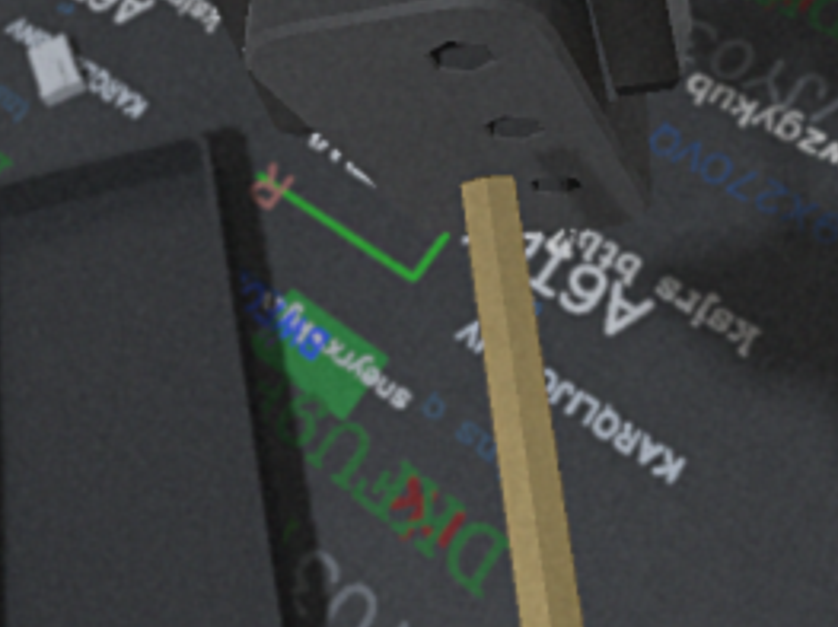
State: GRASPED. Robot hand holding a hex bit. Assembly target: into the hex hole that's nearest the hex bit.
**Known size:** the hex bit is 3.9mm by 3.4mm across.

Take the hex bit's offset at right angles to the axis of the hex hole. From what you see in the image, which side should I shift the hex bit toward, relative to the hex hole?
The left

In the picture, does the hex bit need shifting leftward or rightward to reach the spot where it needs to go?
It needs shifting leftward.

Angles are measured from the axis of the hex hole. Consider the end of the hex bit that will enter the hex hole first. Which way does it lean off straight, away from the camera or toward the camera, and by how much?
Toward the camera, 9°

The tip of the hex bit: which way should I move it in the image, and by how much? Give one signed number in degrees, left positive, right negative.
-9°

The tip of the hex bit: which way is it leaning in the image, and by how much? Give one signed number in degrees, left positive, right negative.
9°

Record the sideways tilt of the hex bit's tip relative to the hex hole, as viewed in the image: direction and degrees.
Left, 9°
